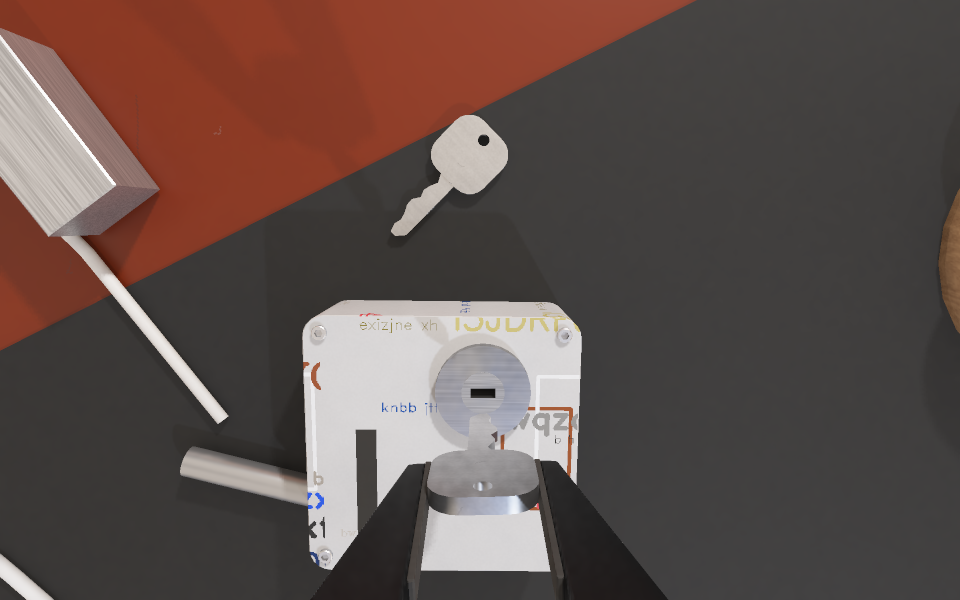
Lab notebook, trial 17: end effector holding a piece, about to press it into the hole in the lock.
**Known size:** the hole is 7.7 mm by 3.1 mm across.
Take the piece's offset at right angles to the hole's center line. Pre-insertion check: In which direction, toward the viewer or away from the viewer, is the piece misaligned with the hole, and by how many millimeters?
Away from the viewer, 2.7 mm

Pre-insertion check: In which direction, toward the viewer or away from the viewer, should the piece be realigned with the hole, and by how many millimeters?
Toward the viewer, 2.7 mm

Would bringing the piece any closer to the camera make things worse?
No
